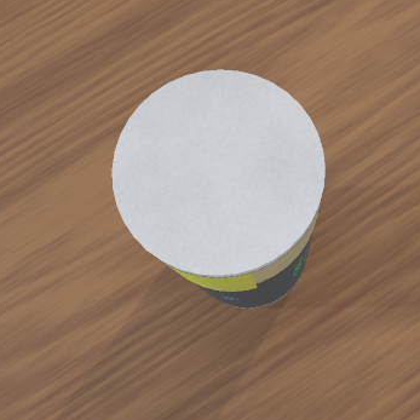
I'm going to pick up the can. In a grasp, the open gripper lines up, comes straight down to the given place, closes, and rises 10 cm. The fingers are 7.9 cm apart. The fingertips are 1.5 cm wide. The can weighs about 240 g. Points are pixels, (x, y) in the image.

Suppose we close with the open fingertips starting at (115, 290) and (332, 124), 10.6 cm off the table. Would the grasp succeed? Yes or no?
Yes
